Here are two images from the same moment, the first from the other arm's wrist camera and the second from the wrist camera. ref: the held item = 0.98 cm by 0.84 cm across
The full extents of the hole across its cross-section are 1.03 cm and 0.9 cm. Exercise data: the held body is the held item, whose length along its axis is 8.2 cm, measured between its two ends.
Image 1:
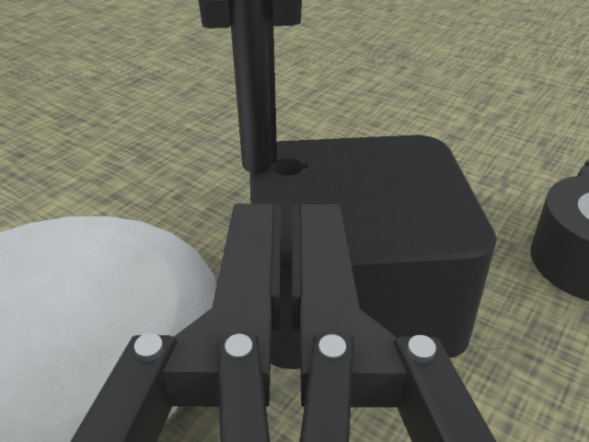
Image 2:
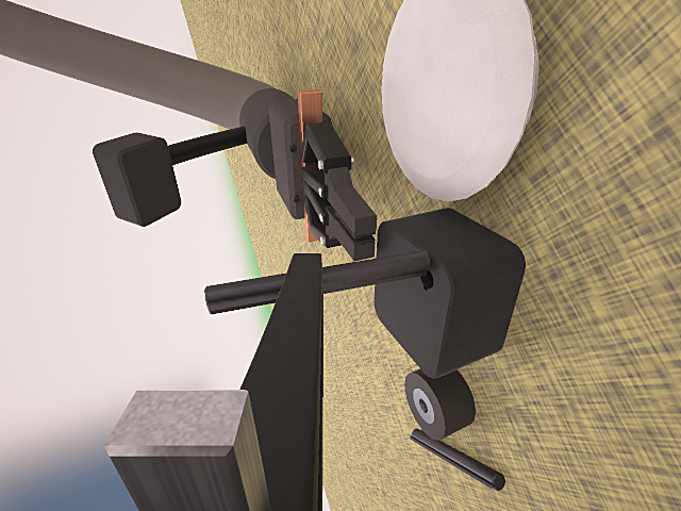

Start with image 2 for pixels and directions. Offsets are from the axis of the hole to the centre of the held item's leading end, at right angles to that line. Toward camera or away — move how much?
5.4 mm away from the camera.

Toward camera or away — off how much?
5.4 mm toward the camera.

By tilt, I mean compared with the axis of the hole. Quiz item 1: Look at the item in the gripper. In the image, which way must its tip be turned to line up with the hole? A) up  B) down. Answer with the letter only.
A

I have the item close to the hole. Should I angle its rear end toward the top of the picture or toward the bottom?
Bottom

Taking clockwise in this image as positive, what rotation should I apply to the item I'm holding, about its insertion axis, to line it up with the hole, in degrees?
+12°

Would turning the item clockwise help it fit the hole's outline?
Yes.

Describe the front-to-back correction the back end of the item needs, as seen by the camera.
Leaning toward the camera

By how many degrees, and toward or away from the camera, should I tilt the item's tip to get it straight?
6 degrees, away from the camera.

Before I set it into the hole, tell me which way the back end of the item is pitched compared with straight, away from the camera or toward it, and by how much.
Away from the camera by 6°

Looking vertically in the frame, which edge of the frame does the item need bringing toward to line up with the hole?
The bottom edge

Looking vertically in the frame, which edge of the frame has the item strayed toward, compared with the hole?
The top edge

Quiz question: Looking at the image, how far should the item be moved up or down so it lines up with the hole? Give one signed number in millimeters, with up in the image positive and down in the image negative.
-6.7 mm
